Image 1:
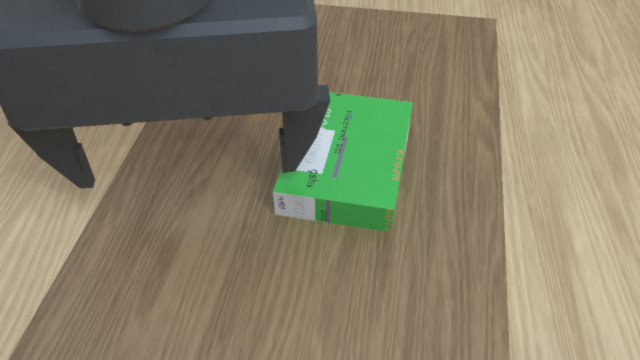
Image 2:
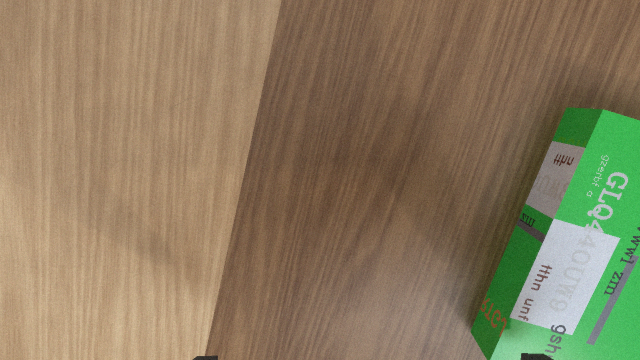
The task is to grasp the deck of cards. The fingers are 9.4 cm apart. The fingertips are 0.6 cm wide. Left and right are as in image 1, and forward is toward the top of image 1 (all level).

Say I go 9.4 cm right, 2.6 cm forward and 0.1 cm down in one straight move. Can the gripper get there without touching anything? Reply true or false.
true
